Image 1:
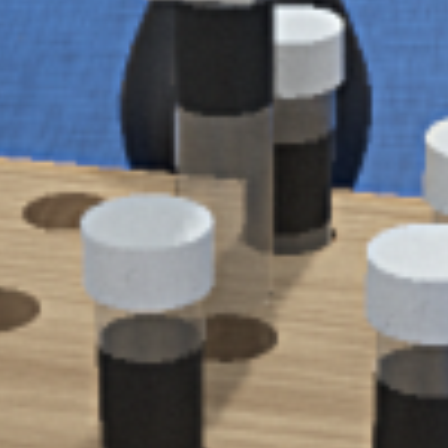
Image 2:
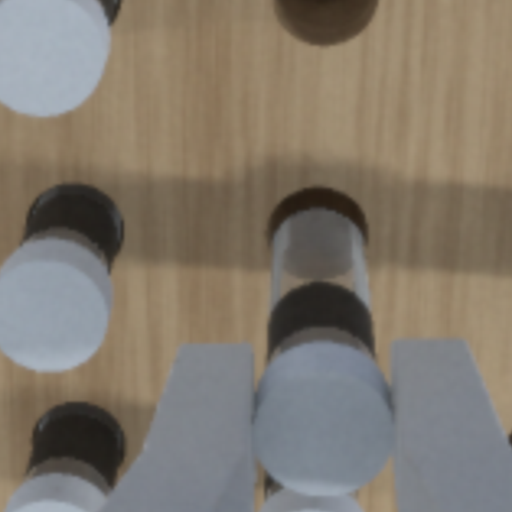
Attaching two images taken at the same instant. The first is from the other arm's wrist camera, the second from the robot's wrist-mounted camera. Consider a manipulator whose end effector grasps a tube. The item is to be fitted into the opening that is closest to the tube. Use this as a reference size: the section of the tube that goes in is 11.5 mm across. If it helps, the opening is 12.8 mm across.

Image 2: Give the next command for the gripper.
It's lined up and straight, so push it straight in.
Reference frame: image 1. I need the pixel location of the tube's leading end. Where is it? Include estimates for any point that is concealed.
[226, 296]
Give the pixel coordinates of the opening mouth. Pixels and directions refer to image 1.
[226, 337]
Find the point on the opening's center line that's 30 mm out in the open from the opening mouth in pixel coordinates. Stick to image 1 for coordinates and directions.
[224, 107]
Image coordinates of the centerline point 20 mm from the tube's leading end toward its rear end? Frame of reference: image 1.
[224, 142]
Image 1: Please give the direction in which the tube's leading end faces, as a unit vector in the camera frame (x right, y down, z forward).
[0.03, 0.86, 0.51]
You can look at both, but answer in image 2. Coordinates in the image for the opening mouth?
[317, 234]
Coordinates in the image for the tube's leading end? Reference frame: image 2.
[317, 250]
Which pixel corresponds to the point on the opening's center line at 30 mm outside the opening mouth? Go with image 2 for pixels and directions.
[319, 326]
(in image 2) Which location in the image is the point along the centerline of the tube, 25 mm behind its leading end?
[320, 328]
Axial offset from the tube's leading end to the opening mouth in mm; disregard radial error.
5.6 mm
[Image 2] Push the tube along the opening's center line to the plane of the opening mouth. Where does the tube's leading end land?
[317, 234]
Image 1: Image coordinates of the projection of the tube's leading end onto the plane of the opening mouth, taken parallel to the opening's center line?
[226, 337]
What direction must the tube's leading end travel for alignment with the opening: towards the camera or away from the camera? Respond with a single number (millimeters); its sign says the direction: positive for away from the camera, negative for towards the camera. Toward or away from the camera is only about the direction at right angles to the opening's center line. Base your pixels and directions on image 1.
0.0
